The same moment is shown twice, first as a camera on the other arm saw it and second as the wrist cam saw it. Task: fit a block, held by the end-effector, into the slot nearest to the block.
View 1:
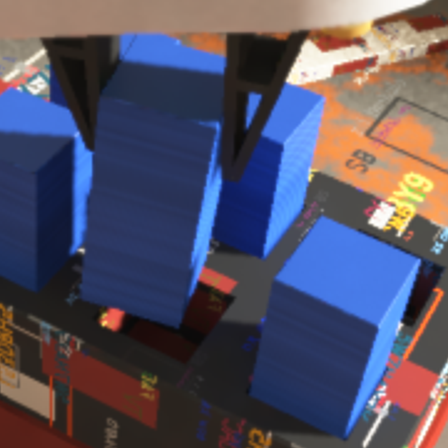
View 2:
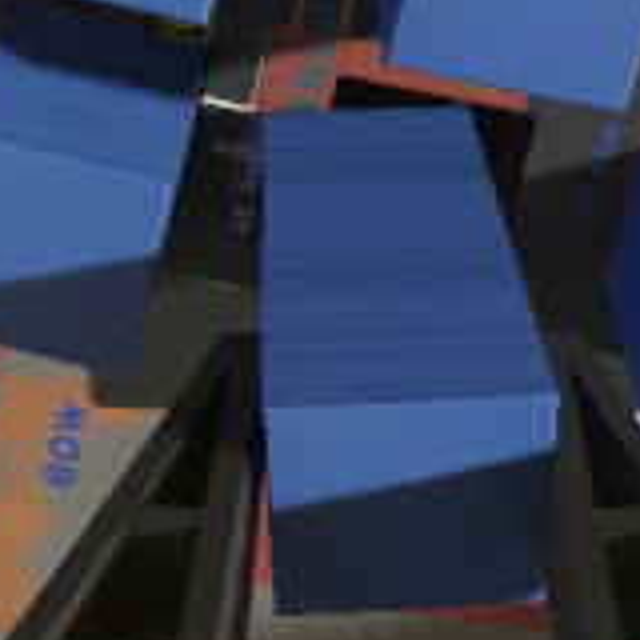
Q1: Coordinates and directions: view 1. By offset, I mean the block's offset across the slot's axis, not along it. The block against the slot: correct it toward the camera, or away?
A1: toward the camera
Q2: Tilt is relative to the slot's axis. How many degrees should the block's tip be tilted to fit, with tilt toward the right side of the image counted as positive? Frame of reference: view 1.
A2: 2°
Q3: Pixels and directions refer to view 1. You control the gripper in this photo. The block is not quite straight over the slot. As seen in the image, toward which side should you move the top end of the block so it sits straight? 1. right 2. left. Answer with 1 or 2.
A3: 2
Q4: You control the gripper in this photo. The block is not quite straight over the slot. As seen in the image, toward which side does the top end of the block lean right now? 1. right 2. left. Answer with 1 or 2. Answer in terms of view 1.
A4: 1
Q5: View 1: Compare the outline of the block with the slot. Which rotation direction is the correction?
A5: Clockwise
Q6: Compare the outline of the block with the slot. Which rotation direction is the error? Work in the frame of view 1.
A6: Counterclockwise
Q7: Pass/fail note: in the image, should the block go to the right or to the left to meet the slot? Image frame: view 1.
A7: To the right
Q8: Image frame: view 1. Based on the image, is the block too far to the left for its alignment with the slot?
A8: Yes
